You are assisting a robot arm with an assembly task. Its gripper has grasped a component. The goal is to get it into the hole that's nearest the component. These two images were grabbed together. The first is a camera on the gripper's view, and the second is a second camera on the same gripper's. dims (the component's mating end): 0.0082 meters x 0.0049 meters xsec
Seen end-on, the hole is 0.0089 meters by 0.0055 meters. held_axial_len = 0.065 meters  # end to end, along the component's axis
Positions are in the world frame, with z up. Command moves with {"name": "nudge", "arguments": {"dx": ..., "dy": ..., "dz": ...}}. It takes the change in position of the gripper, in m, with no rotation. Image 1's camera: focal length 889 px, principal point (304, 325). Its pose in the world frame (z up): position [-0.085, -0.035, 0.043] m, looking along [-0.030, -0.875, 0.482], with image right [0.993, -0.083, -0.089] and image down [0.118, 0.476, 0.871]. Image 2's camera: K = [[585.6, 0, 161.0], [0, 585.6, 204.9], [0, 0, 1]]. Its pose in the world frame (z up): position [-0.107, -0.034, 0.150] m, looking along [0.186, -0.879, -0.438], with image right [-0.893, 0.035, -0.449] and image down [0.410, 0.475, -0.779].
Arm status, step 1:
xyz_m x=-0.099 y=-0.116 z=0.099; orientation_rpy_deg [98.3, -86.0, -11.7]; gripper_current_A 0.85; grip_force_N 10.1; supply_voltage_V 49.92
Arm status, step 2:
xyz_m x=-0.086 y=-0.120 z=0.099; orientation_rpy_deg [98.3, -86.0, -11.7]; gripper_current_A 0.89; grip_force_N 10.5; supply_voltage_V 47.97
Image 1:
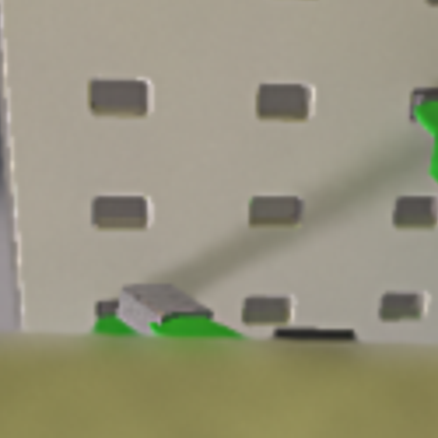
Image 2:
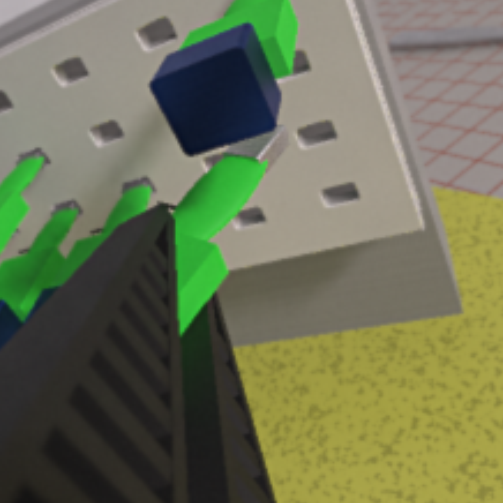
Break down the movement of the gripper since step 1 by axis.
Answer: x=0.013 y=-0.004 z=0.000
